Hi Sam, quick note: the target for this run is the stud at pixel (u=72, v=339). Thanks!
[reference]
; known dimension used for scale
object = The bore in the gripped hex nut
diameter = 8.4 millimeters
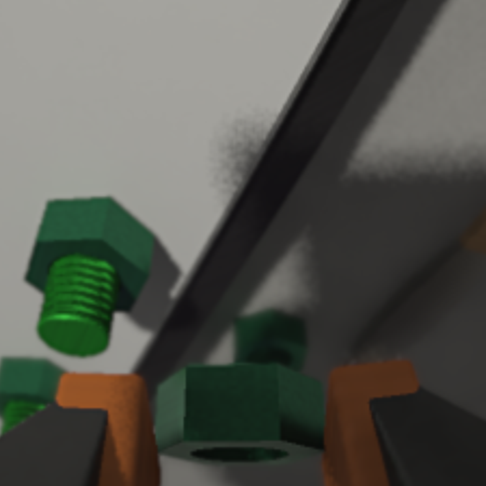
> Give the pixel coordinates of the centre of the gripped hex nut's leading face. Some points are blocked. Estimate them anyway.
(239, 383)

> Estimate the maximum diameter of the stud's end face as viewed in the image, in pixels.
76 px

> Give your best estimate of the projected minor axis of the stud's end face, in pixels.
39 px

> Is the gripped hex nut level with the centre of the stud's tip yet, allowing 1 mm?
No

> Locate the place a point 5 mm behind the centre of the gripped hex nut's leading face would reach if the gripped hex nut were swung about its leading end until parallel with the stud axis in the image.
(240, 431)

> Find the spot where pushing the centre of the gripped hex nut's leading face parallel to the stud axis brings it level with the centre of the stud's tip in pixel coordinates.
(237, 325)

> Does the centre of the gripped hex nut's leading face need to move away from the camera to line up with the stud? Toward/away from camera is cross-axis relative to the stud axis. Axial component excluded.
Yes

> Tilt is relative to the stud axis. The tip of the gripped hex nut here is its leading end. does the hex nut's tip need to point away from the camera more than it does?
yes

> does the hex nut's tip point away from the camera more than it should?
no
